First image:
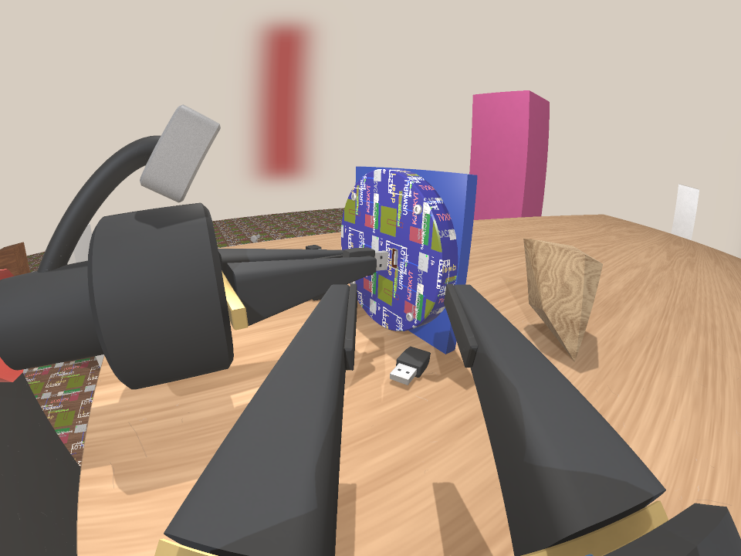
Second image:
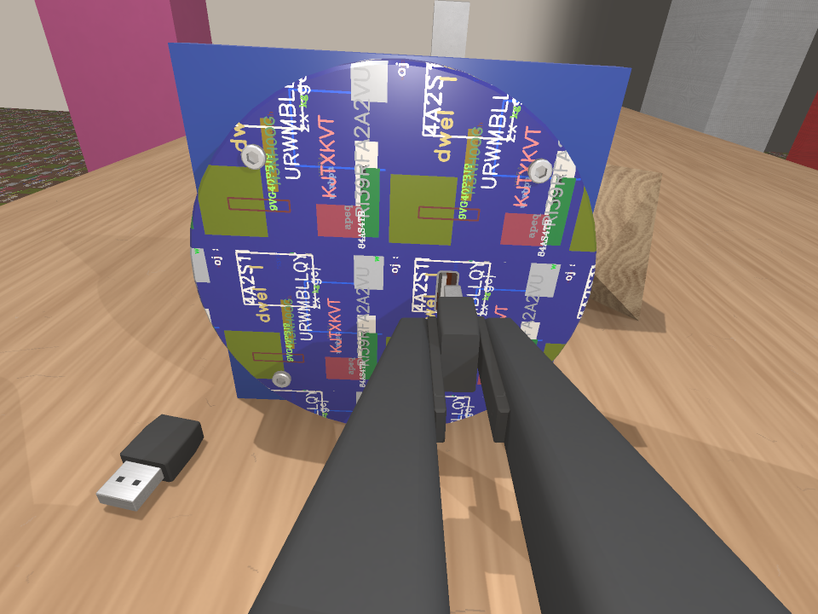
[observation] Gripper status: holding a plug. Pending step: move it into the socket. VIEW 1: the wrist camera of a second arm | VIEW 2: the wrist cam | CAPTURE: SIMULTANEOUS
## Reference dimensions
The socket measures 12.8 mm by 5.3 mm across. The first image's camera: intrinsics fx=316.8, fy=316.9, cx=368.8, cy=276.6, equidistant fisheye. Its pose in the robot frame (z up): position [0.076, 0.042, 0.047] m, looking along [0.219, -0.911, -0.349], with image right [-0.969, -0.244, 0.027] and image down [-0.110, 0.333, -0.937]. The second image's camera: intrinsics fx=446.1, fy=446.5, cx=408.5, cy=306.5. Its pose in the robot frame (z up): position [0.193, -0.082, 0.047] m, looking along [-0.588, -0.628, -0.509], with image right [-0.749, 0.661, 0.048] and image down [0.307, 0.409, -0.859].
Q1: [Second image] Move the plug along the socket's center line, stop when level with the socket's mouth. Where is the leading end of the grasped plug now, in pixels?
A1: [449, 291]

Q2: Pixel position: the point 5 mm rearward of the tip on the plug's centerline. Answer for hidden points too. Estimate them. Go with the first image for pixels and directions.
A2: [379, 260]

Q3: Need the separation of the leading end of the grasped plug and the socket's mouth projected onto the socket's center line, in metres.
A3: 0.0077

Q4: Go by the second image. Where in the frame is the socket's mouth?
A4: [446, 292]

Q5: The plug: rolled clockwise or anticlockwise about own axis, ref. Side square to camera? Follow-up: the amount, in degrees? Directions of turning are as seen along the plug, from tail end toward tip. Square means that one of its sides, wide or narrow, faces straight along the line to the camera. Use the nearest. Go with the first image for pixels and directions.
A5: 15° clockwise

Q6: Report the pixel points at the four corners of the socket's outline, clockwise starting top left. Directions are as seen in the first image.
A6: [392, 248], [397, 250], [396, 268], [391, 266]

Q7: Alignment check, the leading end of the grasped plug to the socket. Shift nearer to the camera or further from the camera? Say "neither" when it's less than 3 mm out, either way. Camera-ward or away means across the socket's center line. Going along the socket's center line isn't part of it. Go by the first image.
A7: neither

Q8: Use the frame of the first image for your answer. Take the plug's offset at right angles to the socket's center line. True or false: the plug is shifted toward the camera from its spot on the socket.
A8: True

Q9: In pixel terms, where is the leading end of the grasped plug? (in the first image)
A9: [386, 260]

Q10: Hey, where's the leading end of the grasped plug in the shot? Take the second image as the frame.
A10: [451, 305]

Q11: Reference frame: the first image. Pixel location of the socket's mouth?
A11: [394, 258]

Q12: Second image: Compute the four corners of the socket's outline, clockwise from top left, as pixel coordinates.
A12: [439, 272], [457, 272], [453, 311], [435, 310]

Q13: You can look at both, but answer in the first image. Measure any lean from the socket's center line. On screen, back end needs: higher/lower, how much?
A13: Lower, 5°

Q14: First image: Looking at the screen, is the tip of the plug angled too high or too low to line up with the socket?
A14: Too low

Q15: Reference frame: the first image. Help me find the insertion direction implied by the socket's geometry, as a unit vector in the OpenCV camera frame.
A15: [0.83, -0.18, 0.54]

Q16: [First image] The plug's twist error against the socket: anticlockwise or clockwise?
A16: The twist error is anticlockwise.

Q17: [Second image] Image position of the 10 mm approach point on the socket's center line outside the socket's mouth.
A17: [449, 309]

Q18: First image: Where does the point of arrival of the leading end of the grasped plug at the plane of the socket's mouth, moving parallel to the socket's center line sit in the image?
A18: [395, 258]

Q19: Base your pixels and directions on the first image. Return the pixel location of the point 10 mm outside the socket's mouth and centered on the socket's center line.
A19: [382, 260]

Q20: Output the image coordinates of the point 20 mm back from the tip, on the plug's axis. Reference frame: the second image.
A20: [456, 340]

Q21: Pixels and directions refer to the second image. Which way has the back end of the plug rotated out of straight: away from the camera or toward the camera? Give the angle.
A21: Toward the camera, 5°
